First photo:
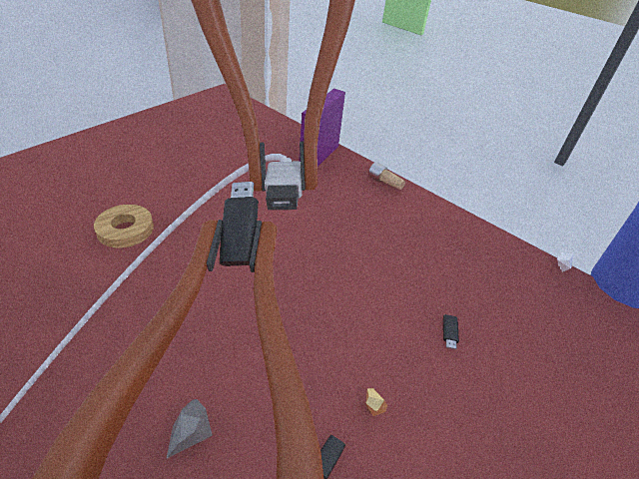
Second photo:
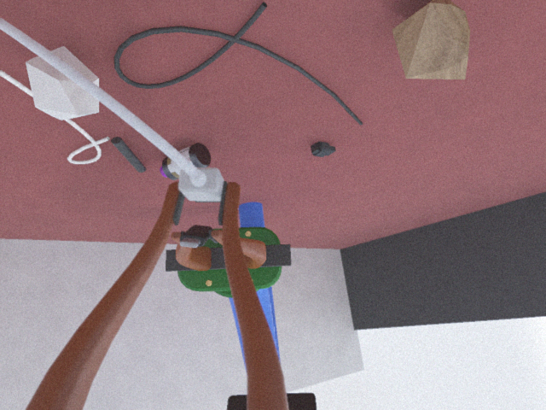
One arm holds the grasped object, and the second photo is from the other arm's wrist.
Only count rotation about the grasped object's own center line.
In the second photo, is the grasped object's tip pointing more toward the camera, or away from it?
toward
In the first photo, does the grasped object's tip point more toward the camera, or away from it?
away
